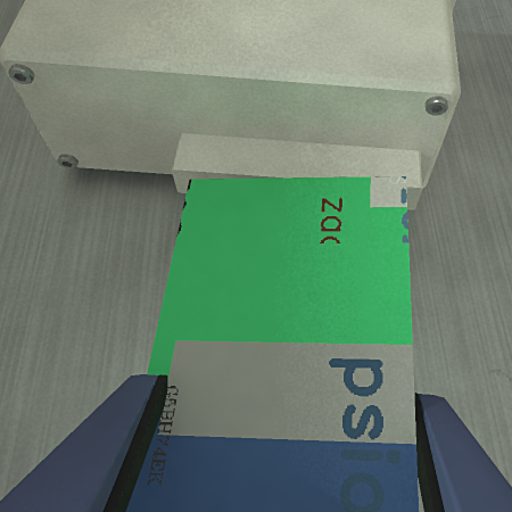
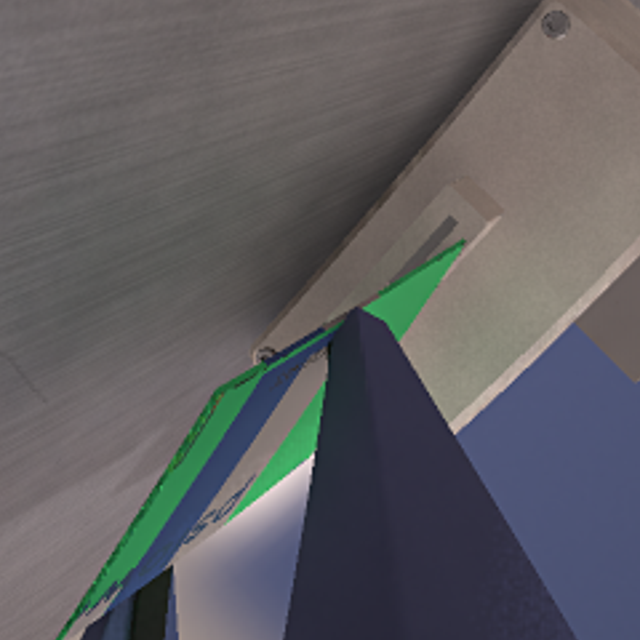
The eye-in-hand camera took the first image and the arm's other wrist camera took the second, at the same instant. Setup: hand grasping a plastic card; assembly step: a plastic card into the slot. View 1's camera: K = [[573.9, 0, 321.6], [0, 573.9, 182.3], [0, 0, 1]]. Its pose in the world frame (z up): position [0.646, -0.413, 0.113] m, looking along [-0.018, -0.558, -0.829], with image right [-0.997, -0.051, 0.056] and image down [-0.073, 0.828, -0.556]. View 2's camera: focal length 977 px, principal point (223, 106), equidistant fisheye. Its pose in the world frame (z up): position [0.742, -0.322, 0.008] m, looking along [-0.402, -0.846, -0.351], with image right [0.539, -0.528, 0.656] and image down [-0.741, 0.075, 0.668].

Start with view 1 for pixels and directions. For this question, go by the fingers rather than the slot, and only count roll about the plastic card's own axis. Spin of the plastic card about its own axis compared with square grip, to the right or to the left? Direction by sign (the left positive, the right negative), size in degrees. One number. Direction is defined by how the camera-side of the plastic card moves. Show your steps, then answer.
Across its leading end, its midline runs from (195, 179) to (400, 176)
Square in the fingers, that would run from (191, 169) to (398, 186)
So it's rolled about 10° to the left
=> +10

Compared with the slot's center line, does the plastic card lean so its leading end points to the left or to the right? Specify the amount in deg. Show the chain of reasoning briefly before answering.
Leading end at (295, 178)
50 mm back along its center line: (276, 385)
If it were straight, that would be at (276, 385)
The difference has a component of 0.0 px to the right
At about 5.04 px/mm, that's 0.0 / 5.04 = 0.0 mm
Its back end leans asin(0.0 / 50) = 0° that way
=> 0°

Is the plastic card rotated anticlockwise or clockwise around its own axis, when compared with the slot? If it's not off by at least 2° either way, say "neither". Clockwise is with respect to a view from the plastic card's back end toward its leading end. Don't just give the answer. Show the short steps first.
Across its leading end, its midline runs from (195, 179) to (400, 176)
Matched to the slot, that would run from (192, 170) to (398, 185)
So it's rolled about 9° anticlockwise
=> anticlockwise

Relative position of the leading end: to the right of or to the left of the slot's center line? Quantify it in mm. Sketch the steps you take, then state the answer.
Leading end at (295, 178), slot at (297, 190)
Gap along the axis ≈ 2.0 mm
Pushed straight in, it lands at (296, 171)
Its miss has a component of 2.5 px to the left
Scale that way ≈ 3.92 px/mm
Offset = 2.5 / 3.92 = 0.6 mm
=> 0.6 mm left

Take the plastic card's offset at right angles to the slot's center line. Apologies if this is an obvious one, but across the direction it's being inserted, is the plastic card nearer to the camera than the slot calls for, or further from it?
nearer

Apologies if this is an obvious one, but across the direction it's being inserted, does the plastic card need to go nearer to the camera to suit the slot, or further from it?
further

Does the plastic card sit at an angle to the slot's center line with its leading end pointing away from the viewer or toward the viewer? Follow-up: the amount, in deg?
0°

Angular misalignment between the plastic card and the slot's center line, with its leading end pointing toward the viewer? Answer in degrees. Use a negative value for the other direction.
0
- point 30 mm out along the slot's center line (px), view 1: (287, 298)
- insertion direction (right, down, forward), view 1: [0.05, -0.83, 0.56]
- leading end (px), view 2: (392, 347)
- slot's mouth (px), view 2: (365, 315)
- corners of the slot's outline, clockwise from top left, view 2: (449, 214), (458, 223), (290, 402), (282, 394)
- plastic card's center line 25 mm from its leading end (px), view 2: (338, 388)
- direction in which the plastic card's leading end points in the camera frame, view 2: [0.53, -0.07, 0.85]
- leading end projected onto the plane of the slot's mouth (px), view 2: (396, 344)
